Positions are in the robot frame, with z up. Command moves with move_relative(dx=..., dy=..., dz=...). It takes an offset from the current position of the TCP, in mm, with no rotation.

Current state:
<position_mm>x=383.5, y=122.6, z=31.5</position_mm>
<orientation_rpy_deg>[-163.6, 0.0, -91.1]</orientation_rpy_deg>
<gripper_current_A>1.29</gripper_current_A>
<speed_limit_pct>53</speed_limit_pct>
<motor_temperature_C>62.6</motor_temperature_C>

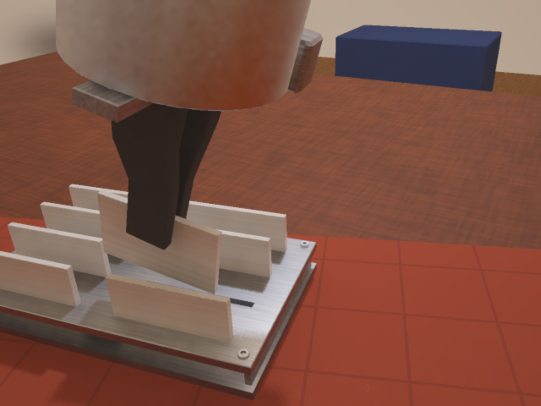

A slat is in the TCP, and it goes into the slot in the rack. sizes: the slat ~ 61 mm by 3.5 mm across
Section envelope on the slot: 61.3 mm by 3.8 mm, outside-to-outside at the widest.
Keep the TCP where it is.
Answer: move_relative(dx=0.0, dy=0.0, dz=0.0)
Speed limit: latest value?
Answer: 53%
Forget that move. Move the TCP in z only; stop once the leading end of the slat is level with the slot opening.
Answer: move_relative(dx=0.0, dy=0.0, dz=-15.5)
